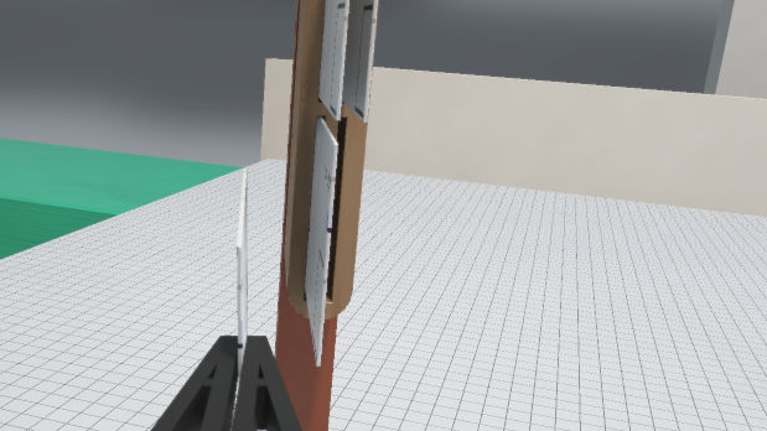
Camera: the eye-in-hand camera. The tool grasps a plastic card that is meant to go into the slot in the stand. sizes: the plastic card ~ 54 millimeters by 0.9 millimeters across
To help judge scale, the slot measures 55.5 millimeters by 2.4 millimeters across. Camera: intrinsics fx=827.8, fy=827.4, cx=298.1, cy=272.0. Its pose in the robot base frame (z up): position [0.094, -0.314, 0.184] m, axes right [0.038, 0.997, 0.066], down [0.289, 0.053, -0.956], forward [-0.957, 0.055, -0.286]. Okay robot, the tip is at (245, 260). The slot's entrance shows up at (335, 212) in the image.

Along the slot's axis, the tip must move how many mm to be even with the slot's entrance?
Can't tell exactly when looking along the axis: roughly 0 to 22 mm. A look from the side would settle it.
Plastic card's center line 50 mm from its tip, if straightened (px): (241, 318)
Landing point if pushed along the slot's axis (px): (246, 257)
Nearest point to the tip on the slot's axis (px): (335, 215)

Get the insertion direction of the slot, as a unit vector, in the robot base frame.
[-1.00, 0.00, 0.00]

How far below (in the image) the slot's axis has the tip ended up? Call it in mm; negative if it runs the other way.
13.3

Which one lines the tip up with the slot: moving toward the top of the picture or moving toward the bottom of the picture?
Up

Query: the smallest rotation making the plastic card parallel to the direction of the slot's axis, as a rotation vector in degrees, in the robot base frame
[0, 0, -1]

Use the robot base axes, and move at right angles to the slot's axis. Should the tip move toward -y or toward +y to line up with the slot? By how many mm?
+y, 25.3 mm

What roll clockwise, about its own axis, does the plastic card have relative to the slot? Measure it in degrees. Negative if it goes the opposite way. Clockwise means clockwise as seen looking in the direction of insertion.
-3
